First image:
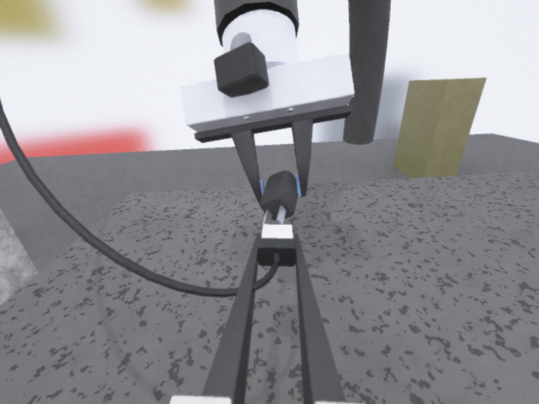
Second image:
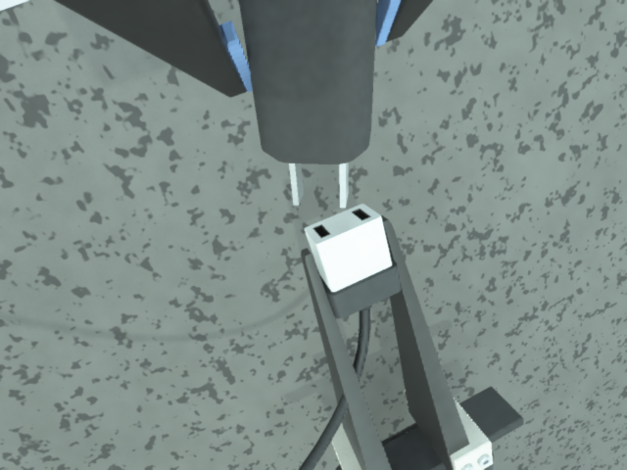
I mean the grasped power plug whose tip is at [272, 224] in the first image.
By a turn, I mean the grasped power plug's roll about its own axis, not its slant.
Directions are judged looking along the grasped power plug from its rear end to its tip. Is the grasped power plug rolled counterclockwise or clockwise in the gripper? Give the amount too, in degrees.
22.3 degrees clockwise
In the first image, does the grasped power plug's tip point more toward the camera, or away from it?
Toward
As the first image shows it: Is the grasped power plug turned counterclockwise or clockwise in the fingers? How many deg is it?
22.3 degrees counterclockwise
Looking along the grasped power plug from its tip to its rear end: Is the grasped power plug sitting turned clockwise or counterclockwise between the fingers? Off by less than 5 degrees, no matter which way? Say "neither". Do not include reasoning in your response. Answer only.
Counterclockwise
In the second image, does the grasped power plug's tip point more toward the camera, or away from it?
Away
